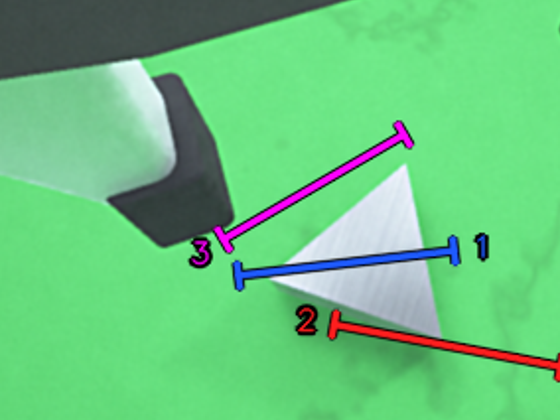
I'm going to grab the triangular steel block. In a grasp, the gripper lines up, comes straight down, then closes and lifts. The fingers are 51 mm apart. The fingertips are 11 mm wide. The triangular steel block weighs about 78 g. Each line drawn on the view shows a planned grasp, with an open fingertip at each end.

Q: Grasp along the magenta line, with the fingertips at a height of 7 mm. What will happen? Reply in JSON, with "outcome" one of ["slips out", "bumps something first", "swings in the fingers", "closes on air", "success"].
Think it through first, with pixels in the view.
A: Open fingertips: [223, 239] and [403, 134]
Way in: clear.
Between the pads: nothing. They close 4 mm to the side of it.
Answer: {"outcome": "closes on air"}
